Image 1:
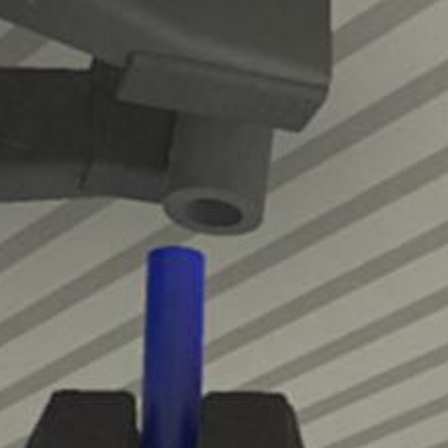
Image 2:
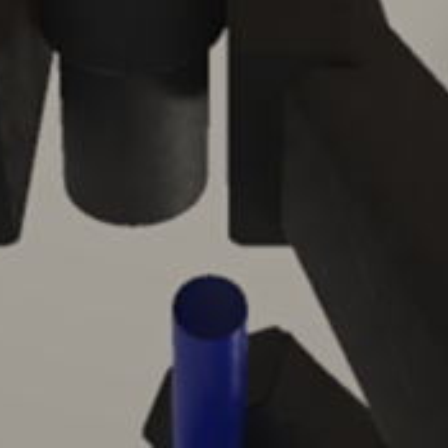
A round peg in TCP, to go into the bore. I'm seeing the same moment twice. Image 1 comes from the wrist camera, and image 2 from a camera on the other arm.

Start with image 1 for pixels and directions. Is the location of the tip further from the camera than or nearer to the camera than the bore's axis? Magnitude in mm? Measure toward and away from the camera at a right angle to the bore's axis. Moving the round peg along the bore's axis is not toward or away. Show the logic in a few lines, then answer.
Image 1: tip at (176,257), bore at (212,213)
Image 2: tip at (209,306), bore at (136,175)
Let g be the gap along the axis, d the offset away from image 1's camera, and s the offset to the right in image 1
s ≈ -4.0 mm
In image 1 it looks 6.2 mm out along the axis: 0.89 g + 0.45 d + 0.01 s = 6.2
In image 2 it looks 7.1 mm across the axis (right is positive): -0.96 d + 0.29 s = 7.1
Solving: g = 11.4 mm, d = -8.6 mm
Answer: Nearer, 8.6 mm

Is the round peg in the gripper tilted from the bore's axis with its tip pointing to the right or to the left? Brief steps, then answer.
Tip at (176,257)
20 mm back along its center line: (171,409)
If it were straight, that would be at (152,406)
The difference has a component of 18.8 px to the right
At about 8.21 px/mm, that's 18.8 / 8.21 = 2.3 mm
Its tail end leans asin(2.3 / 20) = 7° that way, so its tip points to the left
Answer: Left
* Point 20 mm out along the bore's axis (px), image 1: (193,346)
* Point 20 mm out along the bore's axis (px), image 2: (138,323)
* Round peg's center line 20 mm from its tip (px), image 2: (208,427)
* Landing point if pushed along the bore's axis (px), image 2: (211,217)
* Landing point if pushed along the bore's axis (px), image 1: (188,179)

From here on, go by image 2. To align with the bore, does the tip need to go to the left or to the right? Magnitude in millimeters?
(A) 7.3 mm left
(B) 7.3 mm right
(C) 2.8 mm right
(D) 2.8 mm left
A

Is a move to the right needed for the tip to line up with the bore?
No
